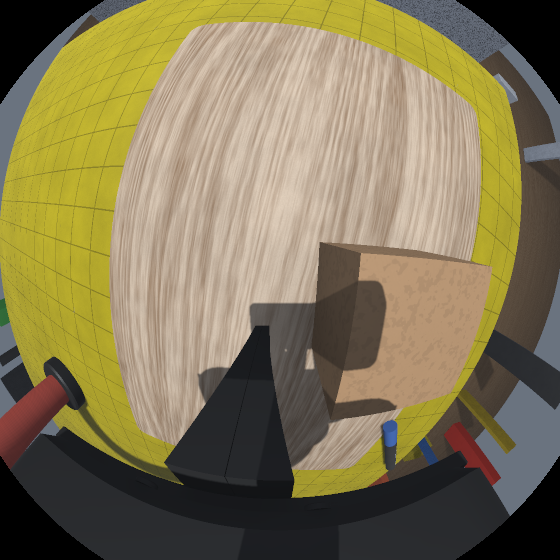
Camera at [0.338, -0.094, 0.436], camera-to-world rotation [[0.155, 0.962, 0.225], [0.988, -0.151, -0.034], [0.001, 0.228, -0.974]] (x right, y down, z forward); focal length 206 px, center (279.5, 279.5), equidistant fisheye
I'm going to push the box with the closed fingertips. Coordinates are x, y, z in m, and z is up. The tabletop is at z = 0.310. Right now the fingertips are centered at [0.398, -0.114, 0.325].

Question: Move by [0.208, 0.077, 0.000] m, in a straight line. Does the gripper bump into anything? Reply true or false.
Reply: false

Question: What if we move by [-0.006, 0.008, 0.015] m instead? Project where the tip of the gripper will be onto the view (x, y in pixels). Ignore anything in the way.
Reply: [273, 339]
